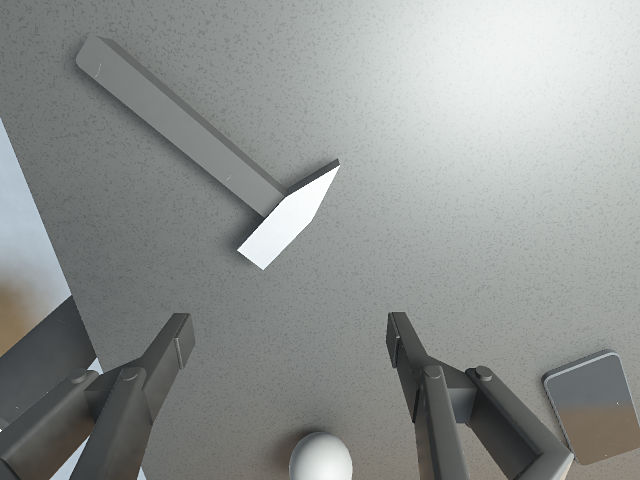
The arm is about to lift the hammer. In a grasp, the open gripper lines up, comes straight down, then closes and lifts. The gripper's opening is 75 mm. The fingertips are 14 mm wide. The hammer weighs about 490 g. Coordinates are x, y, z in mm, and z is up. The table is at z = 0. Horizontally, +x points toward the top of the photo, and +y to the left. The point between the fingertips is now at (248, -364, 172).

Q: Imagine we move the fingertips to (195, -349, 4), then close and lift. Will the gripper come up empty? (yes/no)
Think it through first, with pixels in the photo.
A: Open fingertips: (243, 257) and (329, 257)
Their height above the table: 4 mm
Way in: clear.
The fingers overlap it by 22 mm from their tips.
They only catch its edge, so the first finger pushes it aside.
Answer: yes
